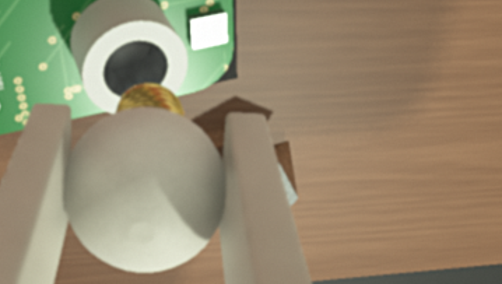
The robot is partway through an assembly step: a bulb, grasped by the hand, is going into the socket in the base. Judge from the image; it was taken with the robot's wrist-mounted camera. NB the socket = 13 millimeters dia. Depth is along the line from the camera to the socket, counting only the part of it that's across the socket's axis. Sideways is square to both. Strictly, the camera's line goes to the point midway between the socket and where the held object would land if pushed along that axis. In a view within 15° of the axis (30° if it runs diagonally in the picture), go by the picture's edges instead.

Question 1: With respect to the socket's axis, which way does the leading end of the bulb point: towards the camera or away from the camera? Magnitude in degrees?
Away, 16°

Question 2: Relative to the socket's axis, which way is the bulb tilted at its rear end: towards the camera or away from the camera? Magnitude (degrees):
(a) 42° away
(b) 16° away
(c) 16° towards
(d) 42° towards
c

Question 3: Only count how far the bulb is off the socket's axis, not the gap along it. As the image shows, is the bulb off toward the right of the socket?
No

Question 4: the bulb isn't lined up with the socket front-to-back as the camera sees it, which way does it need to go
back, away from the camera

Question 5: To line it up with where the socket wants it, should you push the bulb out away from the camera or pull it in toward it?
Push out

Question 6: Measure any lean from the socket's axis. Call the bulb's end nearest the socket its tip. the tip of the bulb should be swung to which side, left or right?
left

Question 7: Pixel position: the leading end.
[149, 113]

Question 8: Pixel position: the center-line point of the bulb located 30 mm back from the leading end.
[144, 203]

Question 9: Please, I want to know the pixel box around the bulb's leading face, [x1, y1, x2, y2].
[116, 82, 183, 143]

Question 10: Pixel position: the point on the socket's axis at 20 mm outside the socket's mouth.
[164, 127]

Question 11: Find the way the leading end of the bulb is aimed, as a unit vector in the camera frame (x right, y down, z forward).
[0.03, -0.40, 0.92]

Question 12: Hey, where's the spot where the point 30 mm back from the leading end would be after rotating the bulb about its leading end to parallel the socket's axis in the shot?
[205, 229]

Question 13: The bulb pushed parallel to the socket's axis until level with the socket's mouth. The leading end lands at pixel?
[125, 62]
